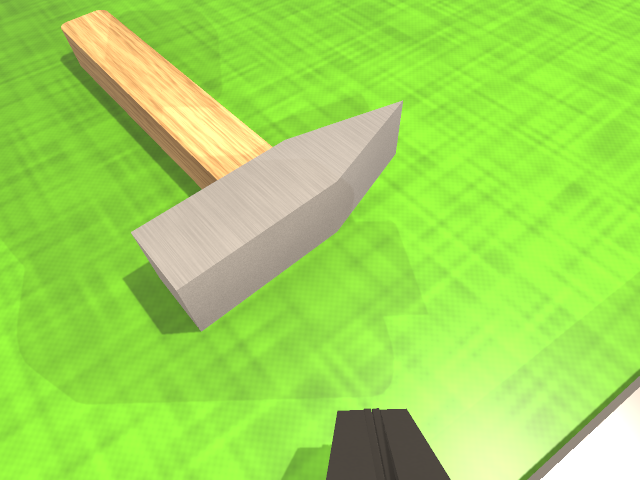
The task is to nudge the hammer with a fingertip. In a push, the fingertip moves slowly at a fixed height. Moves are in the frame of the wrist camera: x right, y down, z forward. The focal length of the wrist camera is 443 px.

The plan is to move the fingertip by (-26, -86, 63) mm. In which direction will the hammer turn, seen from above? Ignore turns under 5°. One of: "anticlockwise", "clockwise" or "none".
anticlockwise

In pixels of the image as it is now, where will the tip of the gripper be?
(289, 159)

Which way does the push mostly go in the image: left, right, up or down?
up

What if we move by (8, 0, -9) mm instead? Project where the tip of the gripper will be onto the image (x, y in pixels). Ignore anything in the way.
(408, 452)
